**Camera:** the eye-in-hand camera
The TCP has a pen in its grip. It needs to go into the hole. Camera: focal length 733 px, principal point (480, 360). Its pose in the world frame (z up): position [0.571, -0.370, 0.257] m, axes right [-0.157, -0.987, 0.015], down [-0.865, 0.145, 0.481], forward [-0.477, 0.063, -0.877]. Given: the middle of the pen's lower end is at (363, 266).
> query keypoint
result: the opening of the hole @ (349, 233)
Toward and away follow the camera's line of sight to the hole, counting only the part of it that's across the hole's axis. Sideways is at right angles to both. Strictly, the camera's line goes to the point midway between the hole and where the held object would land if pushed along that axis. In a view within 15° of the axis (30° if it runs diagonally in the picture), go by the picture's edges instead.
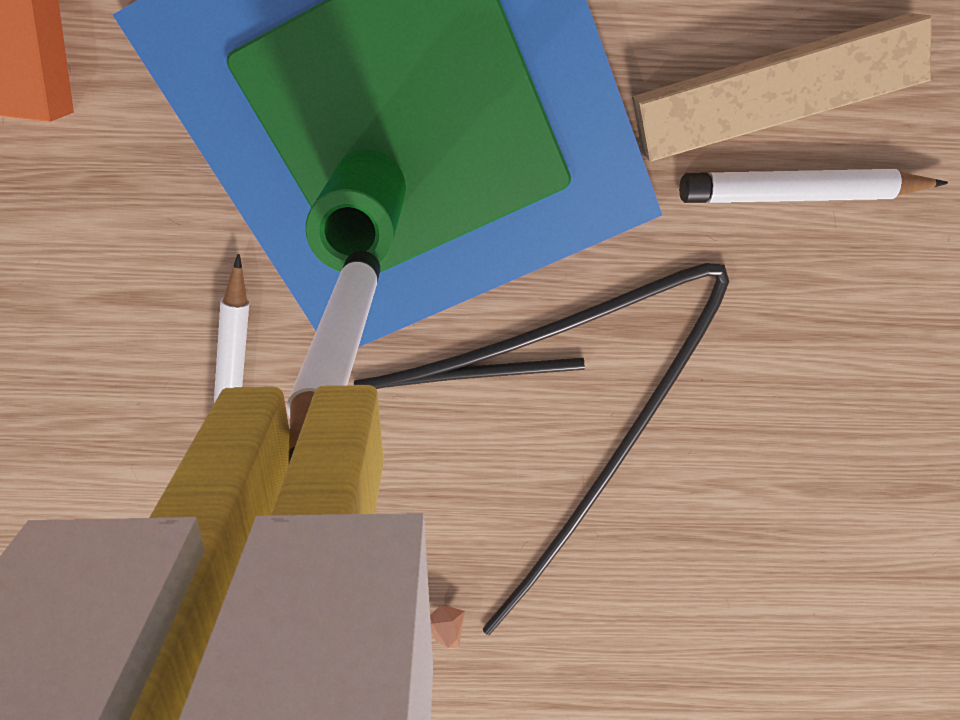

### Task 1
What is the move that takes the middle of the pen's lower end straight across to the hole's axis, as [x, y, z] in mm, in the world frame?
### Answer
[10.1, 1.5, 0.0]

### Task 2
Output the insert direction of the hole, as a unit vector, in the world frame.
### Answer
[0.00, 0.00, -1.00]

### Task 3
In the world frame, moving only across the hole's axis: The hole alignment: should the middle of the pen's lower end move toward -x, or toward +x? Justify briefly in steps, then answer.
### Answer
Move to the right ≈ -6.8 mm, along [-0.54, -0.84, 0.00]
Move away from the viewer ≈ -7.6 mm, along [-0.84, 0.54, 0.00]
x: -6.8 × -0.54 + -7.6 × -0.84 = 10.1 mm
So: +x

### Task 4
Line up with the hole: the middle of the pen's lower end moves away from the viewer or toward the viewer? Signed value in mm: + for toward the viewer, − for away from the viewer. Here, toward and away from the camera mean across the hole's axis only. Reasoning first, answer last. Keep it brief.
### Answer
Leading end at (363, 266), hole at (349, 233)
Gap along the axis ≈ 0.2 mm
Pushed straight in, it lands at (363, 265)
Its miss has a component of 25.2 px away from the viewer
Scale that way ≈ 3.29 px/mm
Offset = 25.2 / 3.29 = 7.7 mm
So: 7.7

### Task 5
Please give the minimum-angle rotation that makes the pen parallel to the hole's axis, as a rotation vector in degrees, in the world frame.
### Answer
[1, 1, 0]

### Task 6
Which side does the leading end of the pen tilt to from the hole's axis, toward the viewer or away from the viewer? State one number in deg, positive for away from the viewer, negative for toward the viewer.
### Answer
-1
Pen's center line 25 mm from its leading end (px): (349, 304)
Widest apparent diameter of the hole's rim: 52 px
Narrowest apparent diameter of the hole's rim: 47 px
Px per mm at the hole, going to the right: 3.7
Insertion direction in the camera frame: [-0.02, -0.48, 0.88]
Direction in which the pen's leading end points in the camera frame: [0.00, -0.50, 0.87]
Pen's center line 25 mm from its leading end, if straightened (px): (350, 302)
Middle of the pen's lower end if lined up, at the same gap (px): (349, 233)
